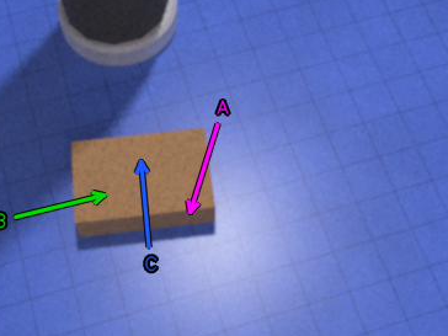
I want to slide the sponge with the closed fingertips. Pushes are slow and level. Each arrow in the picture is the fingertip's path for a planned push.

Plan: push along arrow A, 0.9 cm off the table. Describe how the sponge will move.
It slides, and turns clockwise by about 40° (seen from above).
